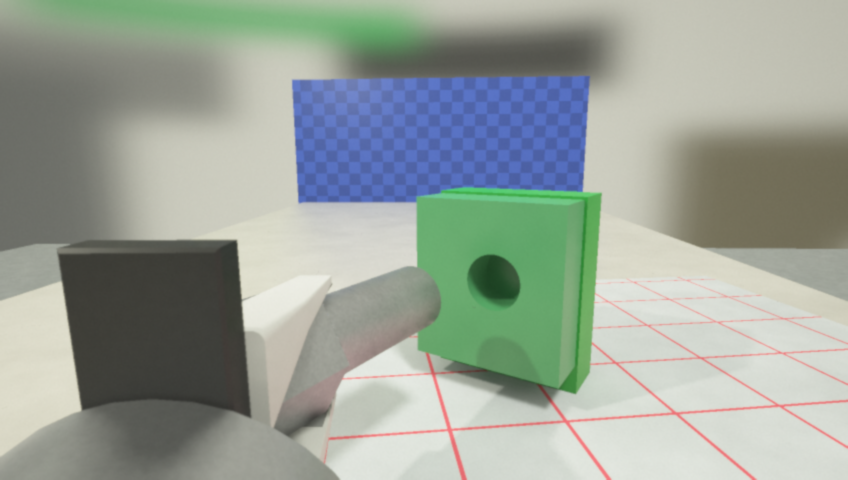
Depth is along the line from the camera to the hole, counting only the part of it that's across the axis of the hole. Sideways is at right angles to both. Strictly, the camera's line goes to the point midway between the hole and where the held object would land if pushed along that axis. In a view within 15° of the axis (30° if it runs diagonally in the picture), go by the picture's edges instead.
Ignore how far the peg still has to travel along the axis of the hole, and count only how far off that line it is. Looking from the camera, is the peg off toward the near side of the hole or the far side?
Far side
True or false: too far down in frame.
False
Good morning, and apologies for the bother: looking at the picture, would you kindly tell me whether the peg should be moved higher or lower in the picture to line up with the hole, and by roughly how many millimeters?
Lower, by 9.4 mm
